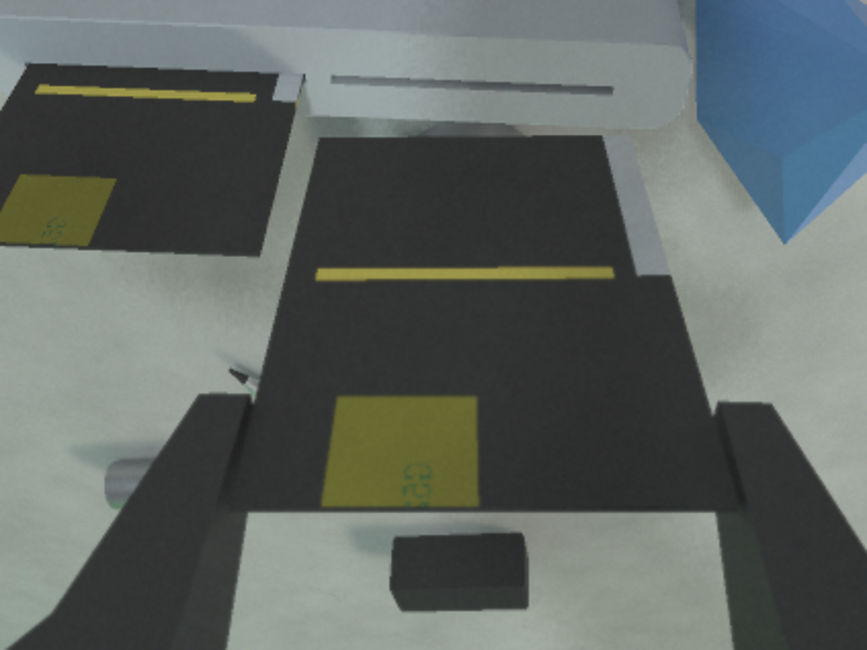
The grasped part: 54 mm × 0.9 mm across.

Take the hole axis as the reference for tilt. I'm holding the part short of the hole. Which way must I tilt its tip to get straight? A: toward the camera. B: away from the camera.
A
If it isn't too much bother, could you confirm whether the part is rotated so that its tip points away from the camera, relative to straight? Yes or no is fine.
Yes
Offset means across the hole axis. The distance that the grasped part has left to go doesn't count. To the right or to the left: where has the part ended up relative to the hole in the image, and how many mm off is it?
To the right, 0.7 mm
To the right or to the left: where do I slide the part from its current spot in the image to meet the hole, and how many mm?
To the left, 0.7 mm
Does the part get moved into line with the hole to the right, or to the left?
left
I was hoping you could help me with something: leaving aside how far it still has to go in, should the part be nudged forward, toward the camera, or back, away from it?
back
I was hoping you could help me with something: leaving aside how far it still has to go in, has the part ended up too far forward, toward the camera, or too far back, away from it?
forward
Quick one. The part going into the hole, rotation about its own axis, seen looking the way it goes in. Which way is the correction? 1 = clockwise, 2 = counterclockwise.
1
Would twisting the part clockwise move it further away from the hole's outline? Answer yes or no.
No
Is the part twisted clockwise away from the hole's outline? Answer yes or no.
No
